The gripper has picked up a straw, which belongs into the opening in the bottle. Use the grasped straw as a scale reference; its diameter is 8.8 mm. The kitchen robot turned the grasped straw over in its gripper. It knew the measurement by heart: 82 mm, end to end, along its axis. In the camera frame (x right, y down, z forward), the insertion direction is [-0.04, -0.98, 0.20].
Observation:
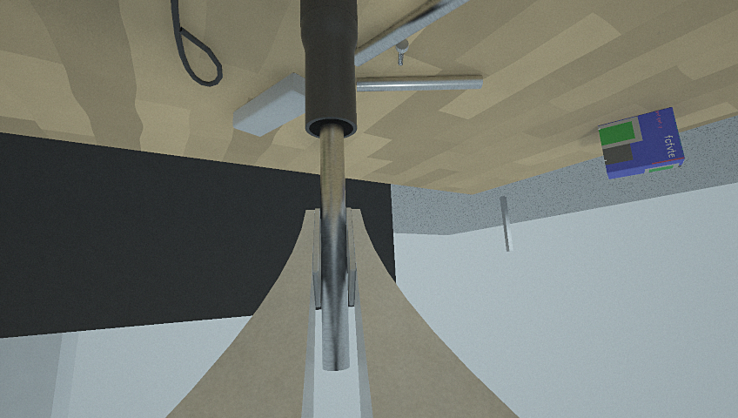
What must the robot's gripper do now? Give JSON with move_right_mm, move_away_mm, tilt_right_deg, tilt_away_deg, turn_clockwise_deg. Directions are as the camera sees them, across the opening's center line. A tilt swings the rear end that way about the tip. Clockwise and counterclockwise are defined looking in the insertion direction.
{"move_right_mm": -0.2, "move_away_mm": 0.7, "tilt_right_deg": 0, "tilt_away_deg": 0, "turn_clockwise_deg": 0}
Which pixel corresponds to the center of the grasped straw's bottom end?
(331, 128)
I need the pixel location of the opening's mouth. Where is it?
(331, 129)
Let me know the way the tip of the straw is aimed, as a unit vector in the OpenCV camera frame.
[-0.04, -0.98, 0.20]
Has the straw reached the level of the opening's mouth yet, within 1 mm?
Yes
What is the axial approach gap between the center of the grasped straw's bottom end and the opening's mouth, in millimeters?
0
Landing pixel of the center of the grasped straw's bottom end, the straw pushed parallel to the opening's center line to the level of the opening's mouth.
(331, 128)
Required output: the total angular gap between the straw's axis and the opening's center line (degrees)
0
